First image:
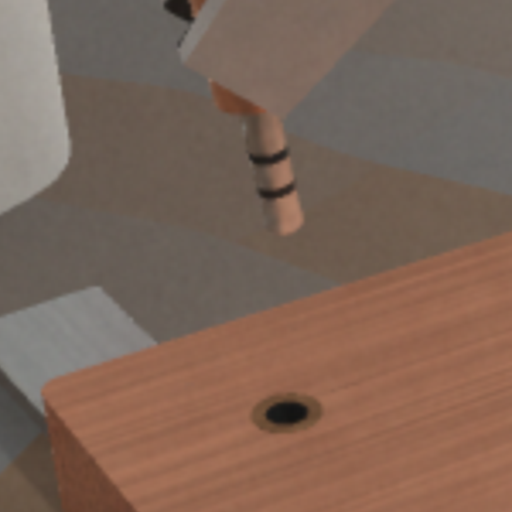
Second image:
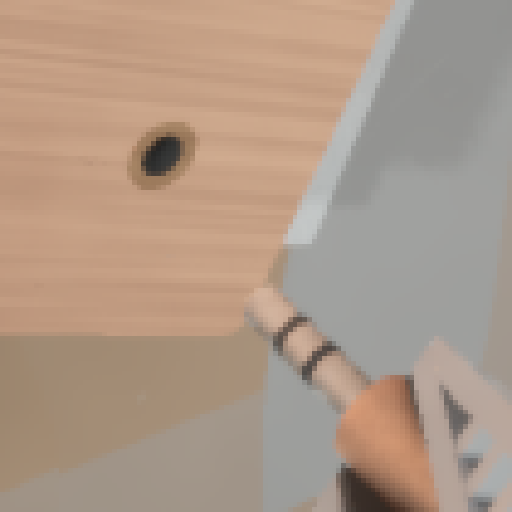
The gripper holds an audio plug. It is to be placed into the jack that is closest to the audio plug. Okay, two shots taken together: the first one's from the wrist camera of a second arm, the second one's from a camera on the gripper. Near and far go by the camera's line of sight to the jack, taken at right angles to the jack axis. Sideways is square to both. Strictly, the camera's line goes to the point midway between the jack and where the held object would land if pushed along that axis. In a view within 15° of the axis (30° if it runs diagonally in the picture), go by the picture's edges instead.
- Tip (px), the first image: (285, 227)
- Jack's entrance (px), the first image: (287, 413)
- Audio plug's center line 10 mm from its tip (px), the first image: (264, 133)
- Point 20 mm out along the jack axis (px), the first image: (267, 231)
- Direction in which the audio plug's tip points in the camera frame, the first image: [0.09, 0.78, 0.61]
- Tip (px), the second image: (257, 300)
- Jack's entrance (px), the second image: (162, 155)
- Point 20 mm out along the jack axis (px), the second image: (289, 296)
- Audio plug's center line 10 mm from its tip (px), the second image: (339, 382)
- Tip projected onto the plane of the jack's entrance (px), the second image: (137, 163)
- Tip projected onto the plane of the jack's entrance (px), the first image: (303, 401)

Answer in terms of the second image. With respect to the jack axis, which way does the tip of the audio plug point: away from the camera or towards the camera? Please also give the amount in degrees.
5° towards

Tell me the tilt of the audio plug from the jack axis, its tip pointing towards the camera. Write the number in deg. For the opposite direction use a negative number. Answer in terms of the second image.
5

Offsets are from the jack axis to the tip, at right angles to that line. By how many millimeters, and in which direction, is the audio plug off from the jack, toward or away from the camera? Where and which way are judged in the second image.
1.4 mm toward the camera

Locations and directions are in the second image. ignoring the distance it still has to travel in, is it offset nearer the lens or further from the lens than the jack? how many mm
nearer the lens, 1.4 mm

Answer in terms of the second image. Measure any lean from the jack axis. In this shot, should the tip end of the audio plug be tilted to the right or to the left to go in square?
It should be tilted to the right.

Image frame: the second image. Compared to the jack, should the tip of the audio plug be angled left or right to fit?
Right.

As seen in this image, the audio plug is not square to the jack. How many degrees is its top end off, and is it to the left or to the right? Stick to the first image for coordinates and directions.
6 degrees, to the left

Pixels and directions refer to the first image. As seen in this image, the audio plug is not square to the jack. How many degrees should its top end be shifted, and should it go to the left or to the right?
6 degrees, to the right
